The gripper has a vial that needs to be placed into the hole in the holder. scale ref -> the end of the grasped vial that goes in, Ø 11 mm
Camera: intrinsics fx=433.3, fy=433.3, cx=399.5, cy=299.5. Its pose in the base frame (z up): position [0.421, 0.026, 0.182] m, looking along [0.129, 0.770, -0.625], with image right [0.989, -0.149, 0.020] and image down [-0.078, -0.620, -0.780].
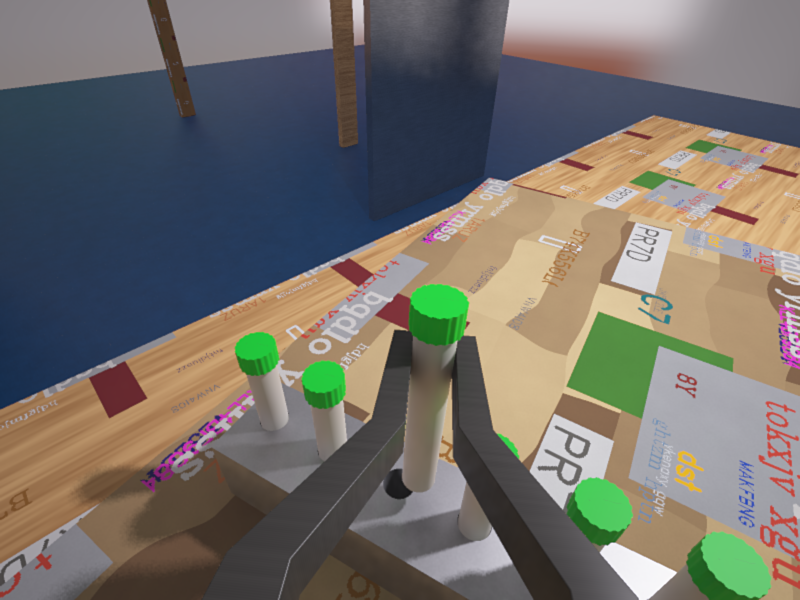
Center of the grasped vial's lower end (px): (418, 478)
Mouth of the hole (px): (399, 483)
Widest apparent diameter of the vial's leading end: 30 px
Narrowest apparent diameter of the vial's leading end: 27 px
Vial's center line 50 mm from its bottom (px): (431, 372)
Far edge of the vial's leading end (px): (418, 465)
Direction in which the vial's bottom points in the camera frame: [-0.04, 0.80, 0.59]
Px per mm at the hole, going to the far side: 2.7
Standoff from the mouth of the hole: 10.4 mm
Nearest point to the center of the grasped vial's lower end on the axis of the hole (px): (399, 467)
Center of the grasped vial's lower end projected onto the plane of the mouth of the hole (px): (416, 494)
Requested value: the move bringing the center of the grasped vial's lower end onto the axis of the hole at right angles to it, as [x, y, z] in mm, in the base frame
[-5.6, 4.7, 0.0]
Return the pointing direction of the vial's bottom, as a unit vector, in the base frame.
[-0.03, -0.04, -1.00]
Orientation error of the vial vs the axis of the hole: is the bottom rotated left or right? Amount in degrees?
Left, 1 degree
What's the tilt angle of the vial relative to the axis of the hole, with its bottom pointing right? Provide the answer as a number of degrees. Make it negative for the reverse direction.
-1
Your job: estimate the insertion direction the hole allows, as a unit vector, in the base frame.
[0.00, 0.00, -1.00]
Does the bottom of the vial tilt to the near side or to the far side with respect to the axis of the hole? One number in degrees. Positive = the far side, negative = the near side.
-2
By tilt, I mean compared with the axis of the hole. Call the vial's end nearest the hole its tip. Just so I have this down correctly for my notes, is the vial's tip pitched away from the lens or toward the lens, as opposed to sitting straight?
Toward
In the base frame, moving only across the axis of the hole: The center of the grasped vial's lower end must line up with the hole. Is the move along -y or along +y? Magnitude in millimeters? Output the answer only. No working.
+y, 4.7 mm
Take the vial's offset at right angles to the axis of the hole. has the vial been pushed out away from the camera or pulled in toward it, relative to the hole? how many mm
pulled in toward the camera, 3.4 mm
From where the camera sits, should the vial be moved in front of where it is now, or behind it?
behind
